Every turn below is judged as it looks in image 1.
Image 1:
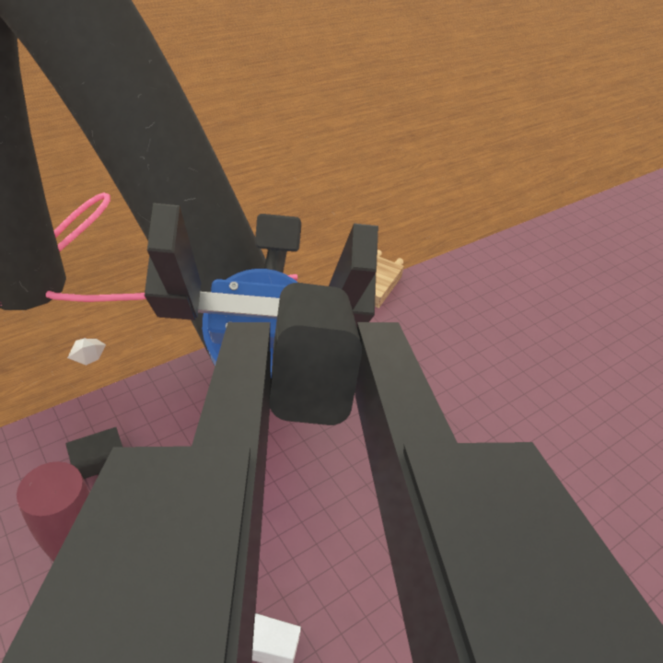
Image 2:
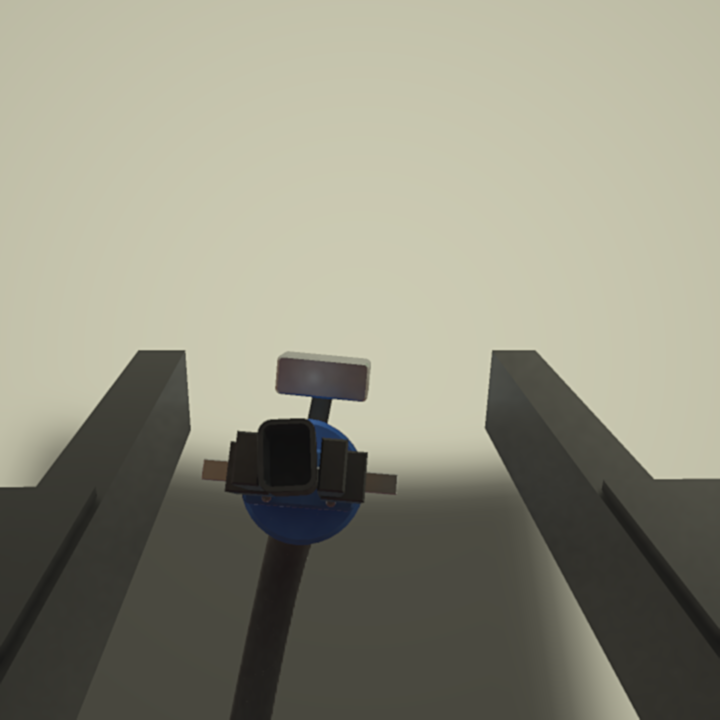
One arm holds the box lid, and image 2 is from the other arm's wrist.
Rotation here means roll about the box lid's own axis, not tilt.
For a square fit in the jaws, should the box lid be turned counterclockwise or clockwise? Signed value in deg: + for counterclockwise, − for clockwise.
7.2
